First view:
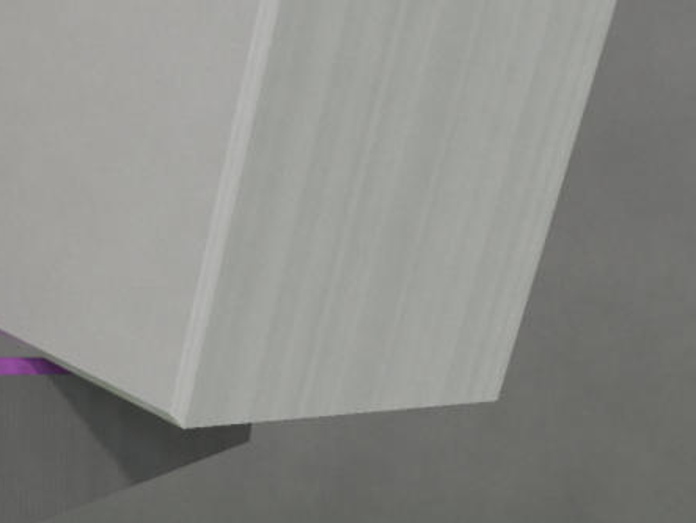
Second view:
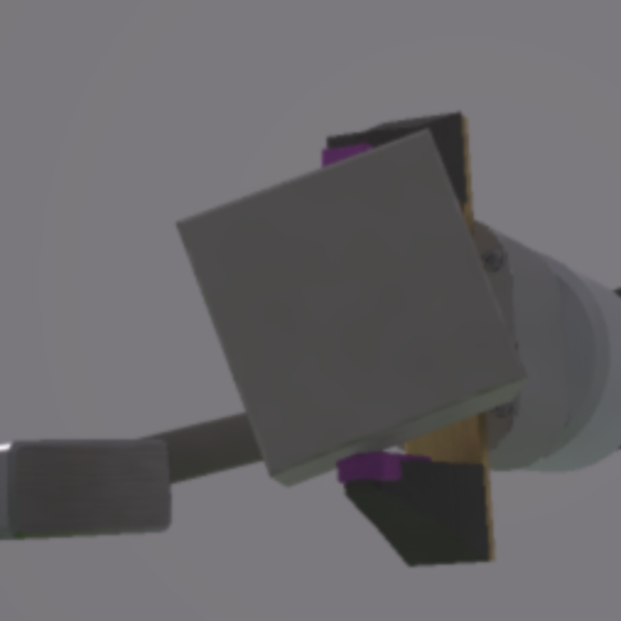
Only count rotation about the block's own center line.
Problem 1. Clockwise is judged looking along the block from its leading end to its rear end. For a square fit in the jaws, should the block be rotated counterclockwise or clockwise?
clockwise

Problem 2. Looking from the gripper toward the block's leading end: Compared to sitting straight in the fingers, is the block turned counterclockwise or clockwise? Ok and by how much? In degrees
clockwise, 18 degrees

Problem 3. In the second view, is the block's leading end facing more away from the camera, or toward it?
toward
